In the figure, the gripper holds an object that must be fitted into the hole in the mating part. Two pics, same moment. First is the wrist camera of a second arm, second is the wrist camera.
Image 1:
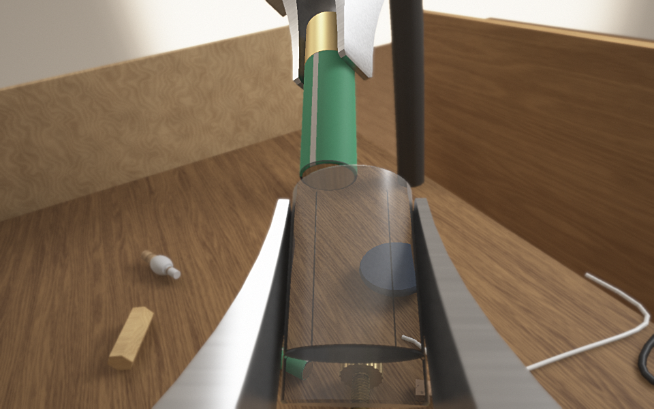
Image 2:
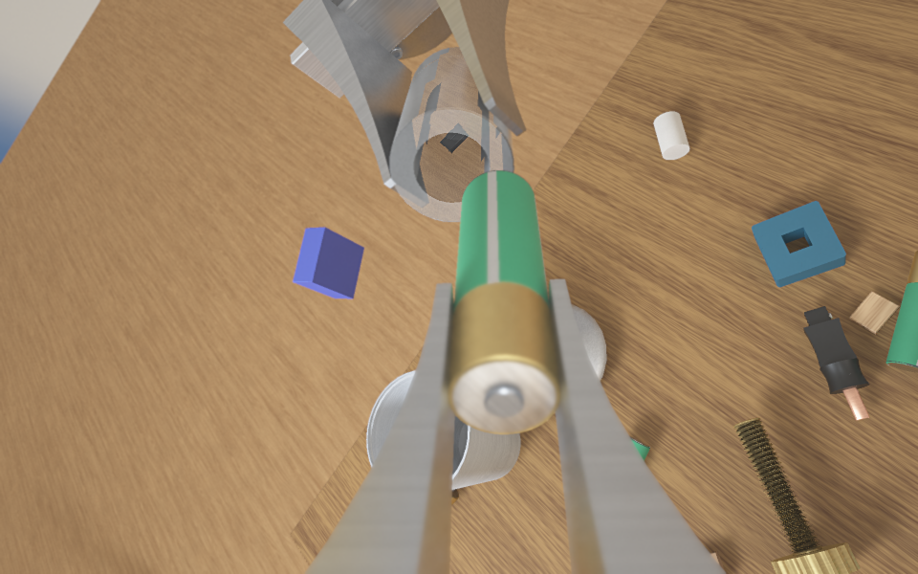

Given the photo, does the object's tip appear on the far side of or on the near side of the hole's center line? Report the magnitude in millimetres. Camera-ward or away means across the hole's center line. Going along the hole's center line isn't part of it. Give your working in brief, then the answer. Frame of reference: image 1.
Image 1: tip at (328, 177), hole at (351, 195)
Image 2: tip at (498, 203), hole at (451, 169)
Let g be the gap along the axis, d the offset away from image 1's camera, and s the offset to the right in image 1
s ≈ -7.0 mm
In image 1 it looks 5.8 mm out along the axis: 0.88 g - 0.47 d - 0.02 s = 5.8
In image 2 it looks 7.1 mm out along the axis: 0.44 g + 0.6 d + 0.66 s = 7.1
Solving: g = 12.1 mm, d = 10.6 mm
Answer: Far side, 10.6 mm
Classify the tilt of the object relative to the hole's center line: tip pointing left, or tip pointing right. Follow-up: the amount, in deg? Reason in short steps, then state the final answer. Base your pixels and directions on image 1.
Tip at (328, 177)
50 mm back along its center line: (329, 60)
If it were straight, that would be at (330, 61)
The difference has a component of 0.6 px left
At about 2.71 px/mm, that's 0.6 / 2.71 = 0.2 mm
Its rear end leans asin(0.2 / 50) = 0° that way
Answer: 0 deg
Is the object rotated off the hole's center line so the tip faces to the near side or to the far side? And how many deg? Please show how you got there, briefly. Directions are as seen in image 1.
Tip at (328, 177)
50 mm back along its center line: (329, 60)
If it were straight, that would be at (330, 61)
The difference has a component of 1.2 px to the near side
At about 2.06 px/mm, that's 1.2 / 2.06 = 0.6 mm
Its rear end leans asin(0.6 / 50) = 1° that way, so its tip points to the far side
Answer: Far side, 1 deg
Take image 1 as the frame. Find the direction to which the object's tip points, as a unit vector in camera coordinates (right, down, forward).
[-0.01, 0.90, -0.44]
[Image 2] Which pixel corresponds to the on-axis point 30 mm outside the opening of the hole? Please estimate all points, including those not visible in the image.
(445, 229)
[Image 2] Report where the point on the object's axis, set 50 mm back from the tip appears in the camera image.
(502, 336)
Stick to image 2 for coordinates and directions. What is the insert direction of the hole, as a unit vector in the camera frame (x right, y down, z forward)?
[0.04, -0.61, 0.79]
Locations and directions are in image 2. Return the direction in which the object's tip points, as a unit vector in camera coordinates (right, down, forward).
[0.04, -0.60, 0.80]
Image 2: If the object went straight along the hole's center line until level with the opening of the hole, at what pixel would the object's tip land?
(497, 180)
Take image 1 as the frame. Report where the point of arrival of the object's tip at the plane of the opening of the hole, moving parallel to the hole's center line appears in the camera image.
(327, 212)
